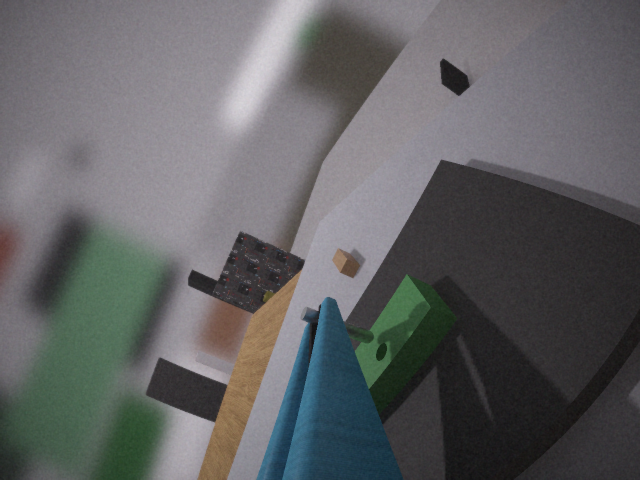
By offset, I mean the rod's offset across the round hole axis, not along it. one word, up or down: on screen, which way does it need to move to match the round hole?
down

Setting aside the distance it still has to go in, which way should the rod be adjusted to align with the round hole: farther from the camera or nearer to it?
Nearer

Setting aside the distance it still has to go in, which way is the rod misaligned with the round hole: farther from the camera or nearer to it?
Farther
